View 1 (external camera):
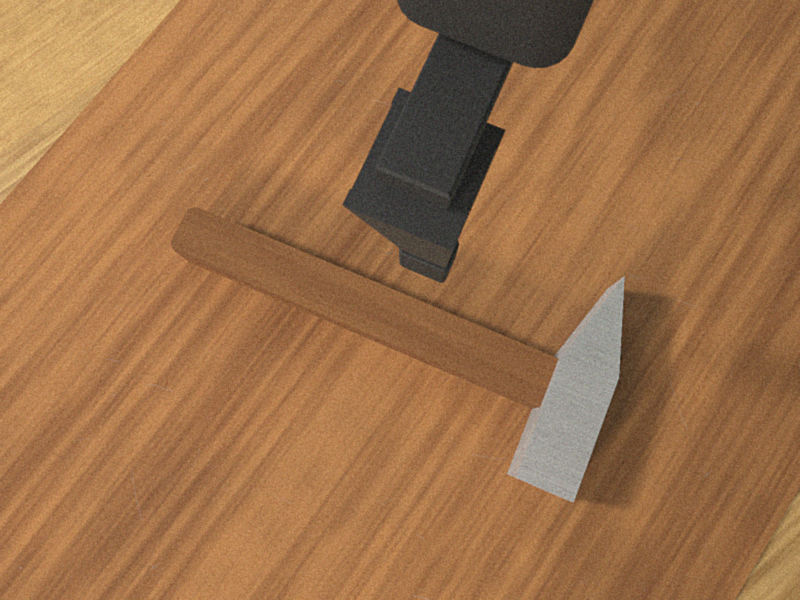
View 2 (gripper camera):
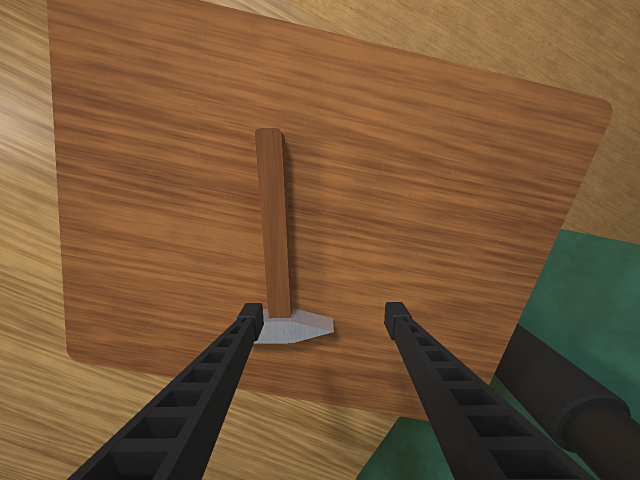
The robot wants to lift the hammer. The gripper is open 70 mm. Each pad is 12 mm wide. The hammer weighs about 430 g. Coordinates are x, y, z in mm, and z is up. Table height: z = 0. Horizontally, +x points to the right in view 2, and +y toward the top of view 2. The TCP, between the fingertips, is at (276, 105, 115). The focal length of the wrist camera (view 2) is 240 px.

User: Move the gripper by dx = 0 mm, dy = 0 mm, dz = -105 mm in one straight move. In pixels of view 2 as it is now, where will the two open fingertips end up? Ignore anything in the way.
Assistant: (287, 257) and (357, 256)

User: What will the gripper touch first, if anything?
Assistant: The hammer

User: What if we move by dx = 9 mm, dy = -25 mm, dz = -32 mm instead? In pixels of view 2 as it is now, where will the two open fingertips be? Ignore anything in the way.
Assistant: (287, 321) and (383, 320)

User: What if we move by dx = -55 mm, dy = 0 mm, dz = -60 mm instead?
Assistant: (213, 274) and (298, 273)

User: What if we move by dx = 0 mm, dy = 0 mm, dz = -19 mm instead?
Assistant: (270, 298) and (376, 297)

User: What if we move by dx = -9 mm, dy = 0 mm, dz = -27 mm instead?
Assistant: (260, 292) and (361, 291)

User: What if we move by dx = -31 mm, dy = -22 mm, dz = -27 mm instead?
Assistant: (230, 321) and (328, 321)

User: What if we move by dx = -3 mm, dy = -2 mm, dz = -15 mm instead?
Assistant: (263, 303) and (372, 303)

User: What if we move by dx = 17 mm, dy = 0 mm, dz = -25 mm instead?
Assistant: (296, 294) and (399, 293)
